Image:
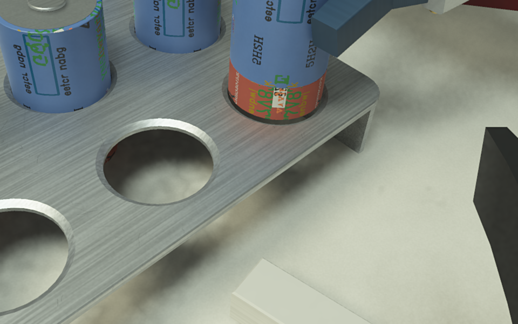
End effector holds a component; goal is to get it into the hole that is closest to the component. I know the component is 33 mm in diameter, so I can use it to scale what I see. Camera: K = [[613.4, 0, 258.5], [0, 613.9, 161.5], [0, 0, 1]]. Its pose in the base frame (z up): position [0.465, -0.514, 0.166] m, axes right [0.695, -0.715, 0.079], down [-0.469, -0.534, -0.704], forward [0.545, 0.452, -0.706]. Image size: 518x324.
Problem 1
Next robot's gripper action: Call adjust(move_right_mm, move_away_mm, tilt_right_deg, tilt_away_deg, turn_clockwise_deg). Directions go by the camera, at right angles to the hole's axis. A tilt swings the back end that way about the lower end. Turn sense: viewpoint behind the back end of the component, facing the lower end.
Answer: adjust(0.1, 0.0, 0, 0, 0)

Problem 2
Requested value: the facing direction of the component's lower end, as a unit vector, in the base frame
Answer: [0.00, 0.00, -1.00]

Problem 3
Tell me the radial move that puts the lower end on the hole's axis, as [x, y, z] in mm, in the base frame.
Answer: [0.1, -0.1, 0.0]

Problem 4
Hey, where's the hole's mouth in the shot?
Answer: [275, 90]

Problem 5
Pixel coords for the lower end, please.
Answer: [275, 89]

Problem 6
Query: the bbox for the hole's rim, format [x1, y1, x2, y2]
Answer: [227, 61, 322, 121]

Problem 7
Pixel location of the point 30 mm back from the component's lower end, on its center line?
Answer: [284, 14]

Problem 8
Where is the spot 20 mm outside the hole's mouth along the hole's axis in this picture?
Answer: [281, 42]

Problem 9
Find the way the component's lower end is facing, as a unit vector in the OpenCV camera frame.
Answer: [-0.08, 0.70, 0.71]

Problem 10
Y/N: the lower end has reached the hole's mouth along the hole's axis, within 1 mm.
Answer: yes

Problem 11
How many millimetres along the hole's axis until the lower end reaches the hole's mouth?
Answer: 0.2 mm

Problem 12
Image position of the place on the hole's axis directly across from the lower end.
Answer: [275, 89]

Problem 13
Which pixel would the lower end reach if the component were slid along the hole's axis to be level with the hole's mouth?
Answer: [274, 89]
